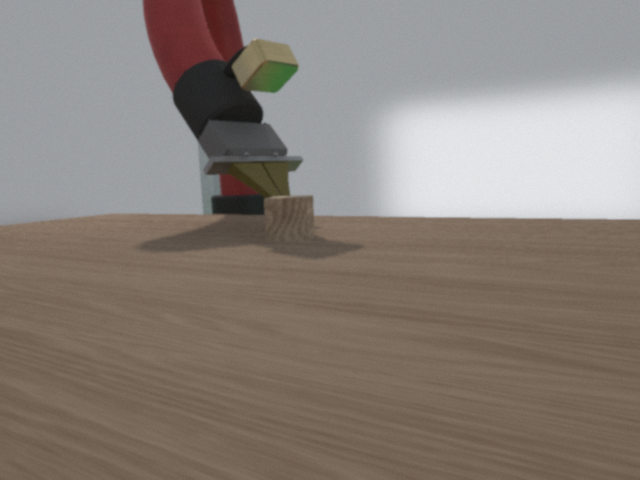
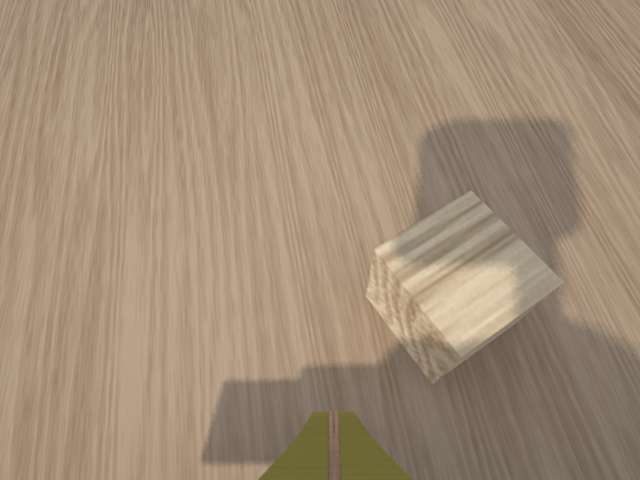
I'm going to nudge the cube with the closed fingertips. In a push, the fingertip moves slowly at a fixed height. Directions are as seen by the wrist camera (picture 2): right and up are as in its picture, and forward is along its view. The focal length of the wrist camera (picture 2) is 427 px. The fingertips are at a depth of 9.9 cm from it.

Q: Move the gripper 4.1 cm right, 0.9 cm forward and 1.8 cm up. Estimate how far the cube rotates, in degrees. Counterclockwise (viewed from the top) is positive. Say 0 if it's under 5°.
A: 41
